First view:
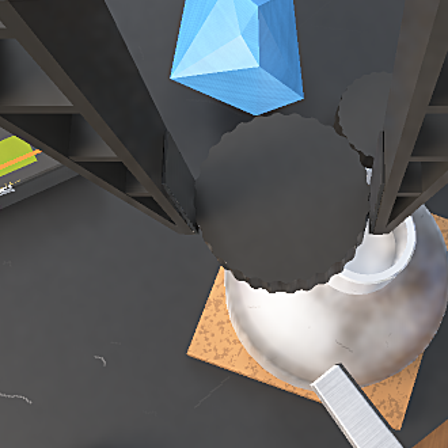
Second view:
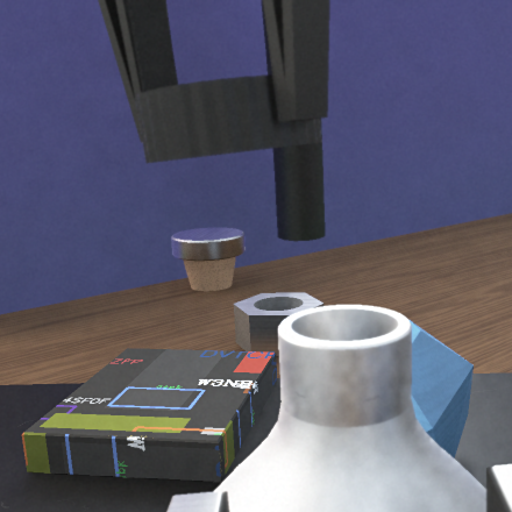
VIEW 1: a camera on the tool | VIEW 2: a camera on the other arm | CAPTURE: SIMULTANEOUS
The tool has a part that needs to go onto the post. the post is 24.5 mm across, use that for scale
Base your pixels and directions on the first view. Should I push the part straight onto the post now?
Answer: Not yet. Swing the part's tail end 7 degrees right, pivoting on its bottom. Move the part 21.2 mm right and 4.1 mm toward the top of the picture. Then slide it straight on.
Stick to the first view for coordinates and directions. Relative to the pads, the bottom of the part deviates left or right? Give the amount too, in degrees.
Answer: 0 degrees
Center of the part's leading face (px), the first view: [285, 212]
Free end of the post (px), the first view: [366, 233]
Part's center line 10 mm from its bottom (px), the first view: [282, 198]
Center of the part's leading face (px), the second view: [235, 152]
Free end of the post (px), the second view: [344, 323]
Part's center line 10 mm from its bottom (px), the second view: [227, 97]
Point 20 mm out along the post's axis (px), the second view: [342, 215]
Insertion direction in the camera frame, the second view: [0.02, 0.97, 0.25]
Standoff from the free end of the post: 30.7 mm
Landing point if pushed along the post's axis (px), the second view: [244, 311]
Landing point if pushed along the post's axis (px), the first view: [276, 247]
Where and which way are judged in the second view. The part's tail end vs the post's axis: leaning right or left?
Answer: Left
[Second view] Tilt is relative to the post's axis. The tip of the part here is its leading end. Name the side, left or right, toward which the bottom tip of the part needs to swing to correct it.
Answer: left
